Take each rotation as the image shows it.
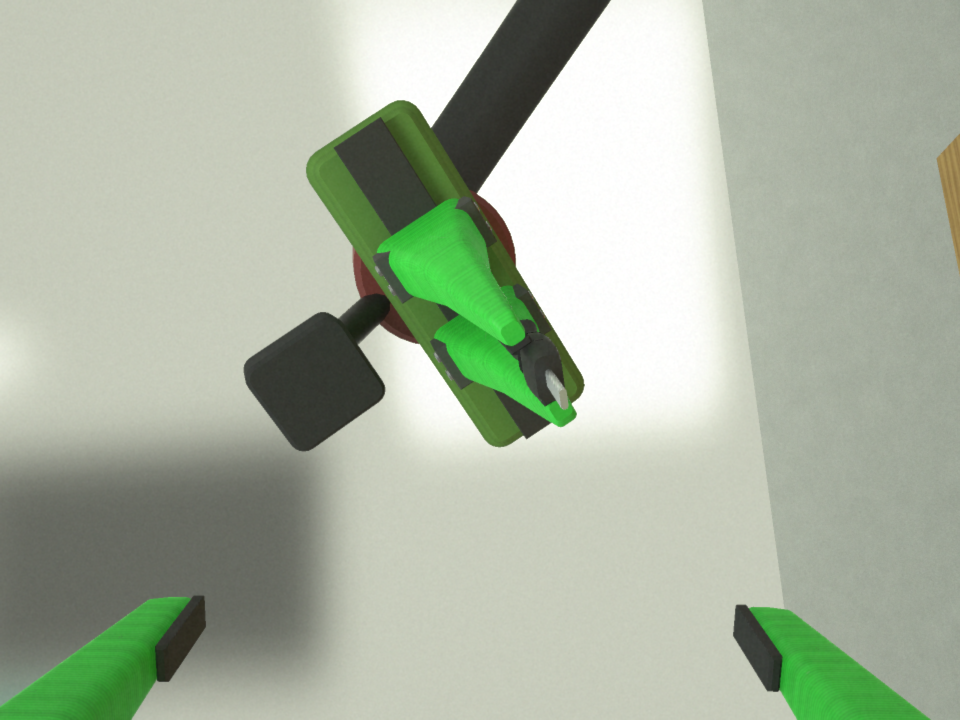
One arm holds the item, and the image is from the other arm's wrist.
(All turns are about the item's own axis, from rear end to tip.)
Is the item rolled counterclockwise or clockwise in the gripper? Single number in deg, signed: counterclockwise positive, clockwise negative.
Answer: -23
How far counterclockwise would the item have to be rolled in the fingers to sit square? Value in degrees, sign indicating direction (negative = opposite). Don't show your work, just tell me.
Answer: 23
